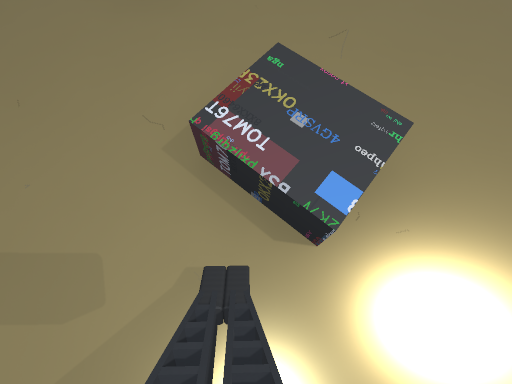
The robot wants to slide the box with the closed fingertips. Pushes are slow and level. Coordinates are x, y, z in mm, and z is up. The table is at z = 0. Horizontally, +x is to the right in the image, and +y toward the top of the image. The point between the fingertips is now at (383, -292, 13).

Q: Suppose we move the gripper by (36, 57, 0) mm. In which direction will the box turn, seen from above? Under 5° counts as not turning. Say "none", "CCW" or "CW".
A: CCW

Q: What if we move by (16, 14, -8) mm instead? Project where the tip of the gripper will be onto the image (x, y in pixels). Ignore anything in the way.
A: (262, 245)

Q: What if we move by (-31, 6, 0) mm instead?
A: (158, 260)

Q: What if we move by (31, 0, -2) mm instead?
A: (295, 274)

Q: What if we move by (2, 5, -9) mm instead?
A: (233, 263)
